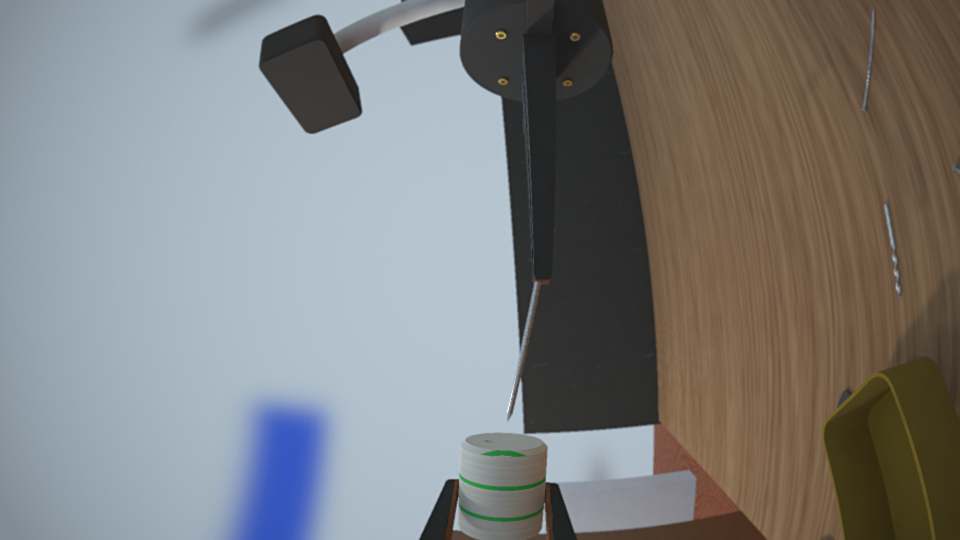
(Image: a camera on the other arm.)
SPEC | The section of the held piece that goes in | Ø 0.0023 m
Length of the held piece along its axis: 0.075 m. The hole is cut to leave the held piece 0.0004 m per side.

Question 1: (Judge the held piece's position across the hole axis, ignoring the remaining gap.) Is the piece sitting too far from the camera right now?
Yes
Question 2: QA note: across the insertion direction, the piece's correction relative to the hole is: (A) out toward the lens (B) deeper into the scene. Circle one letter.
A
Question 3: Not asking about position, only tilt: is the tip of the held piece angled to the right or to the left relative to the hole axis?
left
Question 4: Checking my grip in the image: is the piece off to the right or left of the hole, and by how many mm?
Right, 5.7 mm
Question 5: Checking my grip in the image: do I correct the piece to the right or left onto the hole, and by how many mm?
Left, 5.7 mm
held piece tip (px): (507, 421)
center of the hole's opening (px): (490, 441)
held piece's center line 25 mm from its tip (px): (522, 355)
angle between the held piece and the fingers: 11°
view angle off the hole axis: 76°
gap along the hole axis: 0.63 cm
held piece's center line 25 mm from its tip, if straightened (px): (510, 353)
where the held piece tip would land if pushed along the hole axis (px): (506, 438)
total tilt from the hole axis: 11°
